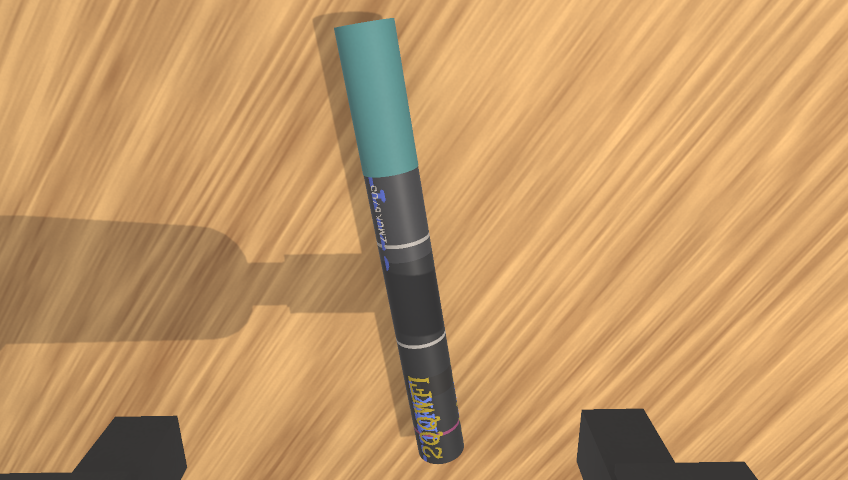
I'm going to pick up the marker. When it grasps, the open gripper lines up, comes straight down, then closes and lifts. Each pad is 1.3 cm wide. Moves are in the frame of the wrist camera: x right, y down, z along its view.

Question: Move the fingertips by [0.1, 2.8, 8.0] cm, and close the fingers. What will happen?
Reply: It's held firmly, and lifts cleanly.

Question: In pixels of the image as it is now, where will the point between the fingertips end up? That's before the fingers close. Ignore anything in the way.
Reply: [400, 436]

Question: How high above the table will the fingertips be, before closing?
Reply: 0.5 cm

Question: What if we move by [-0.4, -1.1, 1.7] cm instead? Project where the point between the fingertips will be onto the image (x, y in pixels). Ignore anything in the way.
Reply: [369, 364]

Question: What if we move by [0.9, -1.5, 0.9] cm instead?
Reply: [421, 356]

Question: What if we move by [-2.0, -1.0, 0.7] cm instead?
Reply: [296, 380]
